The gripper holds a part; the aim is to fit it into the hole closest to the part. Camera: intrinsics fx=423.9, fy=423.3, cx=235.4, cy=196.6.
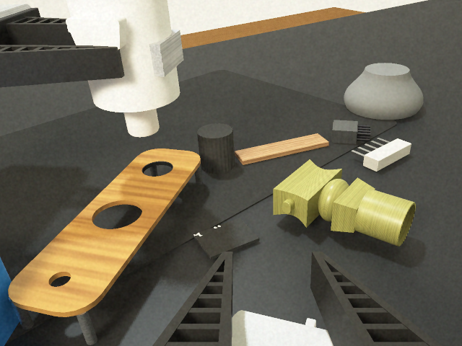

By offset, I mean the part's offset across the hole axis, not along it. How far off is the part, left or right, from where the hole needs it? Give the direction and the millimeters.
4.3 mm left
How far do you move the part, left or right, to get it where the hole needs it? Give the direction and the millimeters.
4.3 mm right
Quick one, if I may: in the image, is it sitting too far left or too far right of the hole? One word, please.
left
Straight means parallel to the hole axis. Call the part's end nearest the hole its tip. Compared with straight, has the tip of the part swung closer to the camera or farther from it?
farther
